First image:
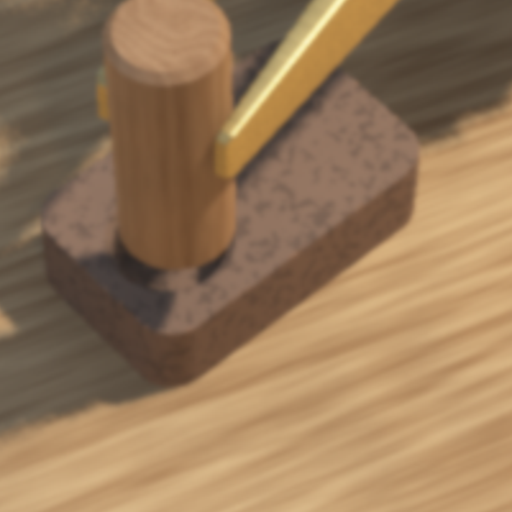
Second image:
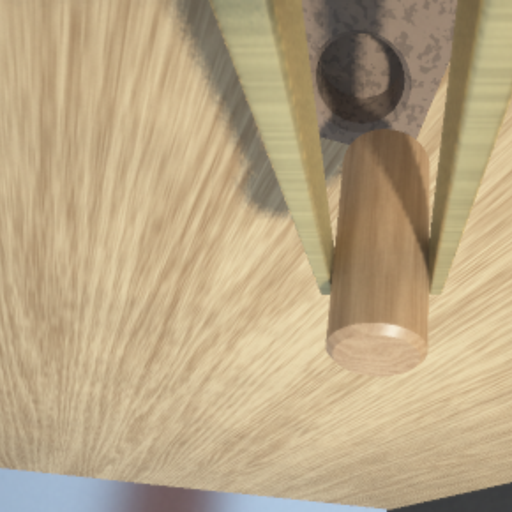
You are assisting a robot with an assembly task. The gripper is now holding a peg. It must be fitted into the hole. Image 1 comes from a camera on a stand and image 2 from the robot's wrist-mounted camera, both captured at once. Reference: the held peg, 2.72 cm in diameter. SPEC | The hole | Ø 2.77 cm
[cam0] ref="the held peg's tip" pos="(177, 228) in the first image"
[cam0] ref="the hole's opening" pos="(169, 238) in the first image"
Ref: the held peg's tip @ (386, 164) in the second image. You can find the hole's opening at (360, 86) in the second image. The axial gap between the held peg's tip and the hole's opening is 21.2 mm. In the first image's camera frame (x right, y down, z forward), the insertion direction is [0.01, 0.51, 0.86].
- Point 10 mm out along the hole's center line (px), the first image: (169, 214)
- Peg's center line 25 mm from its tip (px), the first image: (173, 159)
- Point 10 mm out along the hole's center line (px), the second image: (359, 110)
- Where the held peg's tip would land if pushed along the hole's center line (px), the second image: (386, 115)
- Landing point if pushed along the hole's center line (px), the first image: (178, 280)
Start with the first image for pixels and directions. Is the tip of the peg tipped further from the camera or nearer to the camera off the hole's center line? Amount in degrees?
2 degrees nearer
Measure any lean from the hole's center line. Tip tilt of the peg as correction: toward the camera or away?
As correction, the tip should be tilted 2° away from the camera.
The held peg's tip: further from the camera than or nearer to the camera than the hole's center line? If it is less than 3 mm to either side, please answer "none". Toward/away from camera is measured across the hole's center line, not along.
Nearer
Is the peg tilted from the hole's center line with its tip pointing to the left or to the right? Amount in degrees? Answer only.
1 degree right
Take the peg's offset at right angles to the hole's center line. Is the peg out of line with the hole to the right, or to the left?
right
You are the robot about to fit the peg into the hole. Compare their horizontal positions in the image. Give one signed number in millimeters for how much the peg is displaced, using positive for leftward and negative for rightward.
-2 mm
